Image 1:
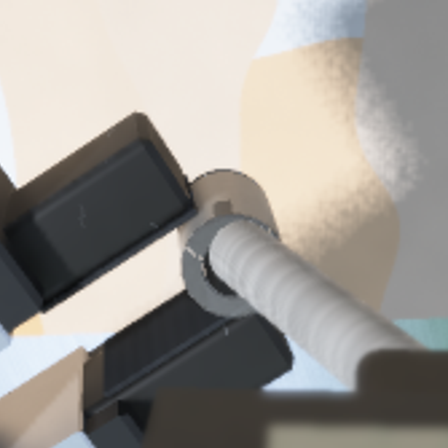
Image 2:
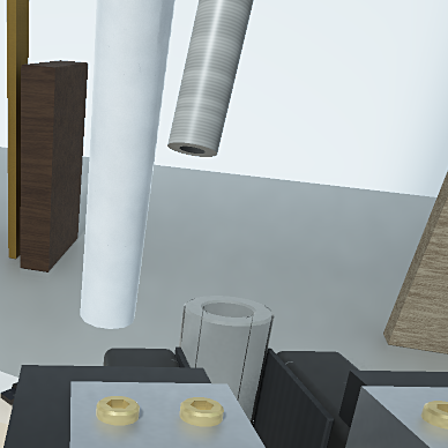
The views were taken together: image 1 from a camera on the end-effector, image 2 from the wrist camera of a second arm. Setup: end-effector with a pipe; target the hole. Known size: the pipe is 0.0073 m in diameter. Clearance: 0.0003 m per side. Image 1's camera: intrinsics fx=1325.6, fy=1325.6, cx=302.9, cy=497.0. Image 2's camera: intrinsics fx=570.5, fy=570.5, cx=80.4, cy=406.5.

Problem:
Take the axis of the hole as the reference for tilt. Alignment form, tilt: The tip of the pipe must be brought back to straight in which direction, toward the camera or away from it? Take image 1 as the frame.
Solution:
The tip must be brought back 4° away from the camera.
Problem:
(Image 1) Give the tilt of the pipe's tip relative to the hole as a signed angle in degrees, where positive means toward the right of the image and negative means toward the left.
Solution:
-17°
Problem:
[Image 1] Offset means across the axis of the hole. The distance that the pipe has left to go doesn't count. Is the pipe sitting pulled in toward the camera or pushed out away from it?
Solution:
Pulled in toward the camera, 8.5 mm.
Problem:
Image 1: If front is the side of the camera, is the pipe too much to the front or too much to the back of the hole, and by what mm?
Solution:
Too much to the front, 8.5 mm.
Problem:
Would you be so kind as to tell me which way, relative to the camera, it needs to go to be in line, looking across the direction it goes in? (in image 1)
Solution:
Away from the camera
